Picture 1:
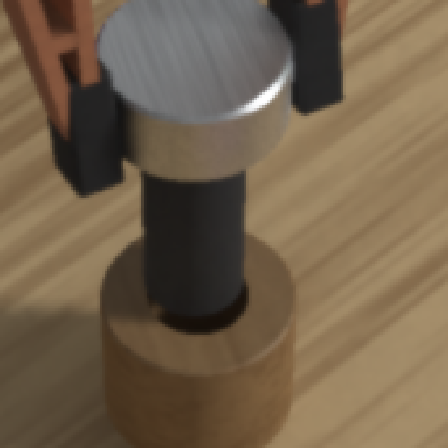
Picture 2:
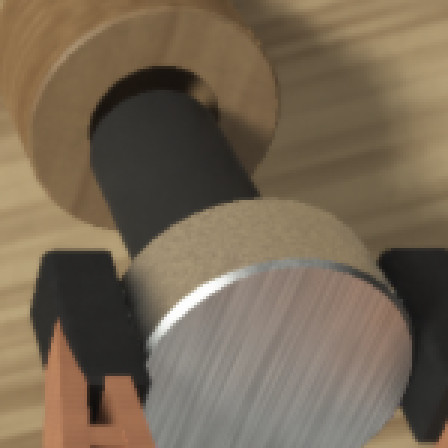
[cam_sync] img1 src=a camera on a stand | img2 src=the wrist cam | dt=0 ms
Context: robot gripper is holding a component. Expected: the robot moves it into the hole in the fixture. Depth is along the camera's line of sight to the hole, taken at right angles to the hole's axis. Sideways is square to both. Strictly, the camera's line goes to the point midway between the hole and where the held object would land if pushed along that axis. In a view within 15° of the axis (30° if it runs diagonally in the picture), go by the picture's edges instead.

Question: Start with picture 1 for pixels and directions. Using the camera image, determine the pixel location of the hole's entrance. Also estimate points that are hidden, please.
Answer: (198, 295)

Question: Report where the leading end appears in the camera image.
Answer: (193, 277)

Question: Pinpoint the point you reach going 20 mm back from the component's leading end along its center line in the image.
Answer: (193, 168)

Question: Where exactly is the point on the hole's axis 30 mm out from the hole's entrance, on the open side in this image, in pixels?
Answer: (197, 131)

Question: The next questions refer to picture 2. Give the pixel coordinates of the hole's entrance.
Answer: (153, 124)

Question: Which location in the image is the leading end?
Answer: (153, 147)

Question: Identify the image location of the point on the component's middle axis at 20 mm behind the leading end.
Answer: (208, 252)

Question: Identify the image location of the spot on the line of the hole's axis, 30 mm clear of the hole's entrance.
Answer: (243, 284)

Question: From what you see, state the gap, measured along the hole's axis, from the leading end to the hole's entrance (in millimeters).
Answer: 2

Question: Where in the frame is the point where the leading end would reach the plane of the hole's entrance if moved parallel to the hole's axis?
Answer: (149, 139)

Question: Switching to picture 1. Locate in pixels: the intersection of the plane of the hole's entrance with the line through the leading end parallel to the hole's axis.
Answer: (193, 285)

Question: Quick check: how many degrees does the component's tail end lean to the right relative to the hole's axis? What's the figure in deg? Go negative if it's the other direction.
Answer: 0

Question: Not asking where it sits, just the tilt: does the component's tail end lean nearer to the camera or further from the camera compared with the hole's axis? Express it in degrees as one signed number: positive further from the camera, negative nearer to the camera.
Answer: 1

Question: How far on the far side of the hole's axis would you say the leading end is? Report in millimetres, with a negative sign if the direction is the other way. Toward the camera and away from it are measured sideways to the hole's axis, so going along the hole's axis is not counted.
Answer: 2

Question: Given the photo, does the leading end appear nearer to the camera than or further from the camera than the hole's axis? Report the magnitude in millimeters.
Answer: 2 mm further
